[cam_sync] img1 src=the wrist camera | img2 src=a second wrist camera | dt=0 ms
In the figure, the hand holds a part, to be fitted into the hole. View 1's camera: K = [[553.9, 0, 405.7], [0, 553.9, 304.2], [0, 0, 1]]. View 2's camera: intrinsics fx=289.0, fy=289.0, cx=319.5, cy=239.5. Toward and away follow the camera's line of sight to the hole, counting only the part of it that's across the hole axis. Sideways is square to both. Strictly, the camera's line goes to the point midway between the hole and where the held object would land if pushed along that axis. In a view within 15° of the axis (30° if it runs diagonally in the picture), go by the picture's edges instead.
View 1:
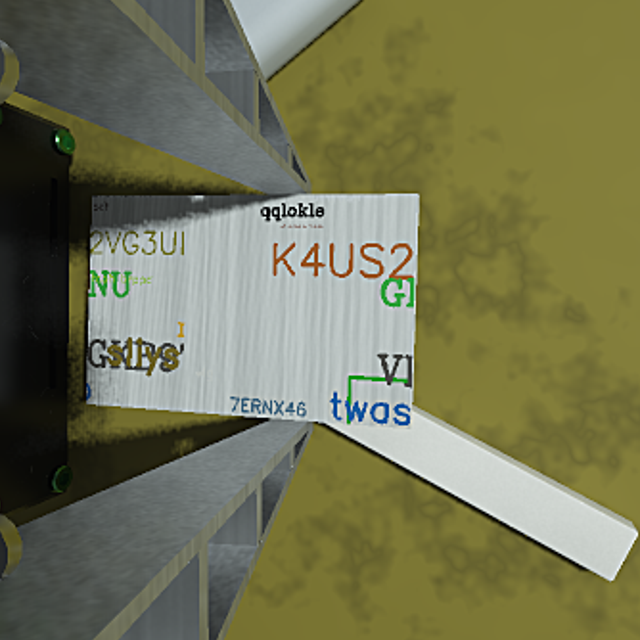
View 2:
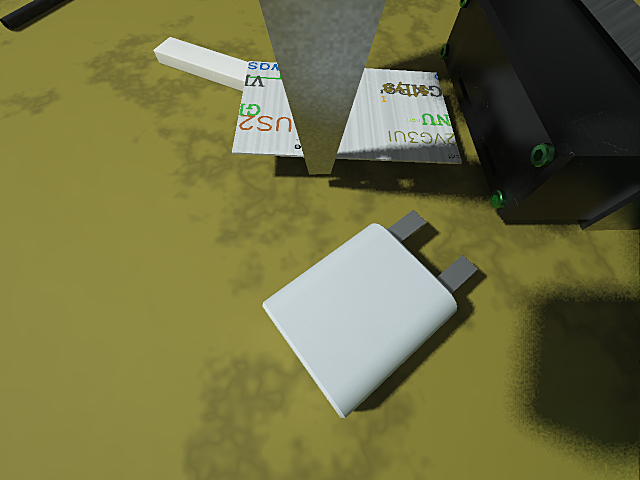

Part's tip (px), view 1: (89, 300)
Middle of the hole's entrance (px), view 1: (53, 283)
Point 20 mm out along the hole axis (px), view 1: (122, 283)
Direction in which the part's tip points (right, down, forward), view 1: [-0.98, -0.03, 0.19]
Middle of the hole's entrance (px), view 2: (475, 121)
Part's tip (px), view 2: (447, 114)
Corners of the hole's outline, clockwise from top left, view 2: (460, 76), (497, 172), (493, 176), (458, 81)
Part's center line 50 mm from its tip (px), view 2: (329, 107)
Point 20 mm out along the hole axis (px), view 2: (428, 121)
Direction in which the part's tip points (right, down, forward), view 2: [1.00, 0.03, 0.05]
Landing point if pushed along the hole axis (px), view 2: (473, 114)
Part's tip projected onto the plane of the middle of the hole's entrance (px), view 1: (52, 299)
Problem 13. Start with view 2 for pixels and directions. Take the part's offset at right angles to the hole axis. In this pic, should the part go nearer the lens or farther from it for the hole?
Nearer
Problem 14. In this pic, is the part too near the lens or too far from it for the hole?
Too far
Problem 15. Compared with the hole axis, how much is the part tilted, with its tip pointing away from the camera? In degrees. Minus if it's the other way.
0
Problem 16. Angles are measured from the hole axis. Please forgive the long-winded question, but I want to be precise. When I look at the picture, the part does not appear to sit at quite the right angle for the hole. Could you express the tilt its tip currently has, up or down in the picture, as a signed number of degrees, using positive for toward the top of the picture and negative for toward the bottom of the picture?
-3°
